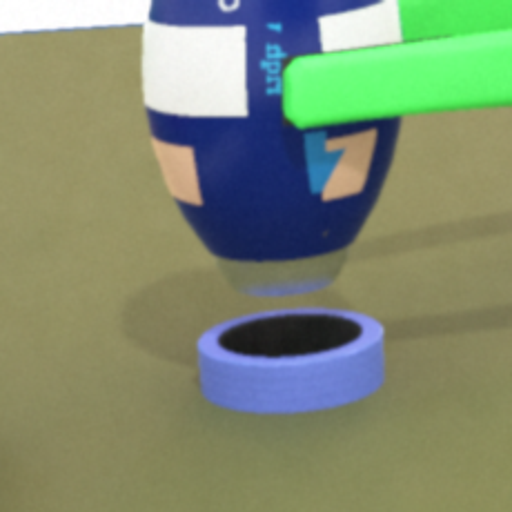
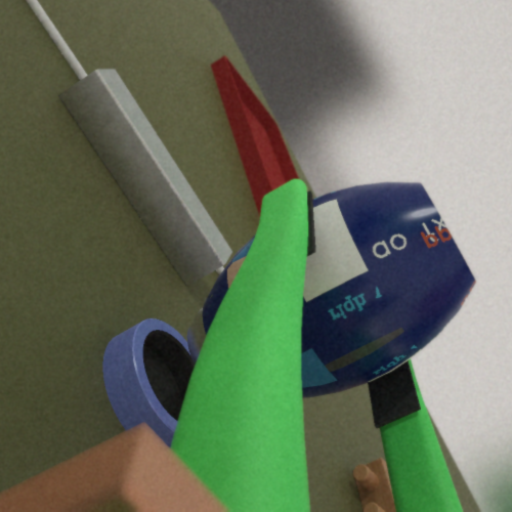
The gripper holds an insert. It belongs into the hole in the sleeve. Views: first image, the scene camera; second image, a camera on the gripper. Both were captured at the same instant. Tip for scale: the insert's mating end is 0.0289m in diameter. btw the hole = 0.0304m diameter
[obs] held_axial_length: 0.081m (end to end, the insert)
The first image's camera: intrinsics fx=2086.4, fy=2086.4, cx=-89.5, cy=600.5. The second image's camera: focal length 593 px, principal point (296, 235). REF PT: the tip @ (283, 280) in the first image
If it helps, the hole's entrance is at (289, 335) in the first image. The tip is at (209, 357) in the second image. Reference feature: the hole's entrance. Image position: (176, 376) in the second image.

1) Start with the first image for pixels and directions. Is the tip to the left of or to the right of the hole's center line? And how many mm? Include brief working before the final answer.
Tip at (283, 280), hole at (289, 335)
Gap along the axis ≈ 12.5 mm
Pushed straight in, it lands at (286, 335)
Its miss has a component of 3.2 px left
Scale that way ≈ 4.59 px/mm
Offset = 3.2 / 4.59 = 0.7 mm
=> left, 0.7 mm
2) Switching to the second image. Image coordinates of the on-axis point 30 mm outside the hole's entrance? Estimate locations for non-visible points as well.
(257, 333)
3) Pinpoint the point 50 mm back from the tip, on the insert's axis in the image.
(351, 282)
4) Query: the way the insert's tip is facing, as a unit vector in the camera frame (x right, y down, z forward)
[-0.86, 0.48, 0.20]
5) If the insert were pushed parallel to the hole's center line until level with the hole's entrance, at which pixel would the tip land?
(176, 375)
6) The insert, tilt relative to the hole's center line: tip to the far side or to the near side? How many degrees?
0°
